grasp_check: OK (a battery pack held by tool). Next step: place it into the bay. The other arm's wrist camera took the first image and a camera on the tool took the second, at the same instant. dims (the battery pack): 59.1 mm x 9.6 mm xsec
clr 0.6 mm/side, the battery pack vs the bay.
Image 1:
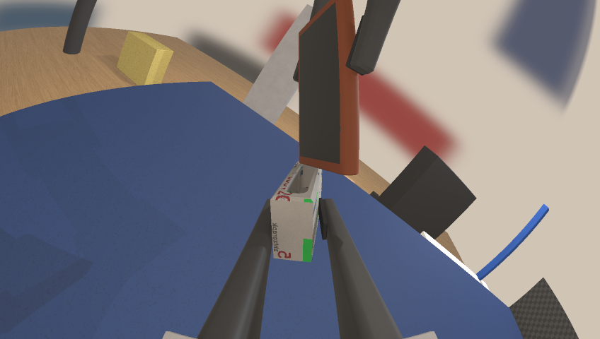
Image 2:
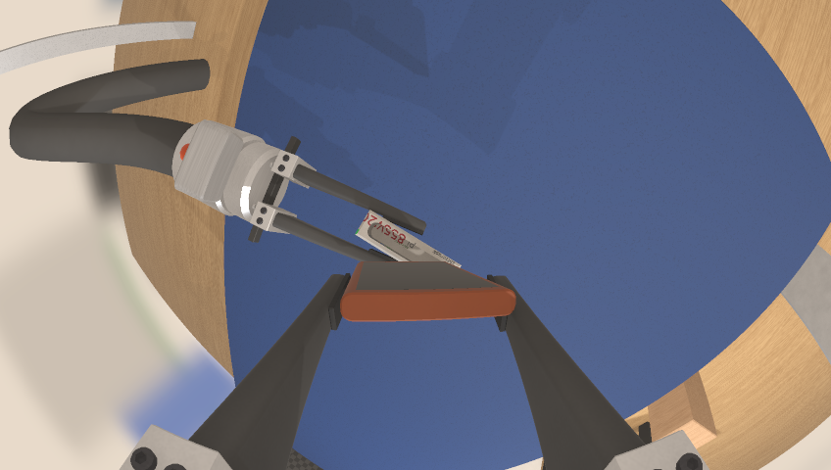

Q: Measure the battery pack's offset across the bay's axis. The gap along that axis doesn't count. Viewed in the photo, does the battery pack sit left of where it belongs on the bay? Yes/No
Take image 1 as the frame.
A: No

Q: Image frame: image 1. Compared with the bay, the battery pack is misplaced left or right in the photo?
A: Right

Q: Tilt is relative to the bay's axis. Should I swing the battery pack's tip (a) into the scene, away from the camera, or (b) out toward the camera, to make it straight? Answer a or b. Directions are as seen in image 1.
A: a

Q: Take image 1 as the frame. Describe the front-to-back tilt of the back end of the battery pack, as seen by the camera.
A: Leaning away from the camera

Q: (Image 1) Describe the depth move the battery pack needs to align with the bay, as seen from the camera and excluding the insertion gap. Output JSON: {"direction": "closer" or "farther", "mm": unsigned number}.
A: {"direction": "closer", "mm": 1.7}

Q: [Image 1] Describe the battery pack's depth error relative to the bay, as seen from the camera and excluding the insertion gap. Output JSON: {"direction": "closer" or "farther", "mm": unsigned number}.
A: {"direction": "farther", "mm": 1.7}
